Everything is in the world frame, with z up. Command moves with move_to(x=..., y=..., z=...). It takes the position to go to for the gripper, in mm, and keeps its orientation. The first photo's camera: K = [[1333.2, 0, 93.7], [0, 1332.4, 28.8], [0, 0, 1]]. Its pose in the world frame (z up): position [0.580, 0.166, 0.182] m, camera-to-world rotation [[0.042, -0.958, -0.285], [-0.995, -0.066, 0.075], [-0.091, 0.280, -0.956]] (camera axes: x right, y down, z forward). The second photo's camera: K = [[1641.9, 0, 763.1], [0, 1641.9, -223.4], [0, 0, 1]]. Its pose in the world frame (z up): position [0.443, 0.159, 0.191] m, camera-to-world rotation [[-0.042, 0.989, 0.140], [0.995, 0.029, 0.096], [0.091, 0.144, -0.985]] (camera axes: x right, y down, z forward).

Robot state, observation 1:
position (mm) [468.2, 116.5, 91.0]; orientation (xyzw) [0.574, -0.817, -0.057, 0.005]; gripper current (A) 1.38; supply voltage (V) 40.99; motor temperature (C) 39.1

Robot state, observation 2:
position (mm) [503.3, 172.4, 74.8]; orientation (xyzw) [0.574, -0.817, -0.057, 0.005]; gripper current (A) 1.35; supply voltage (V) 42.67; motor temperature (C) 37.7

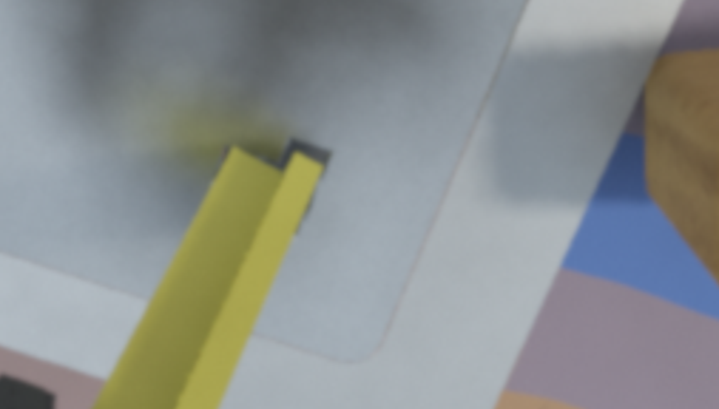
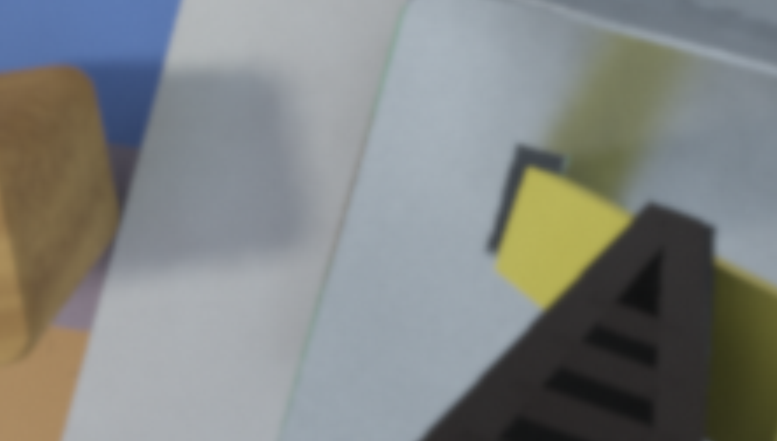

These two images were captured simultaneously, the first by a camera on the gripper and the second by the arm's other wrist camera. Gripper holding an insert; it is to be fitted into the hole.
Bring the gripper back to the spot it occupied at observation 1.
move_to(x=468.2, y=116.5, z=91.0)
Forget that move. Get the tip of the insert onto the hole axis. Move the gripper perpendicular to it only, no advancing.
move_to(x=502.0, y=172.3, z=74.8)
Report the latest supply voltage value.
42.67 V
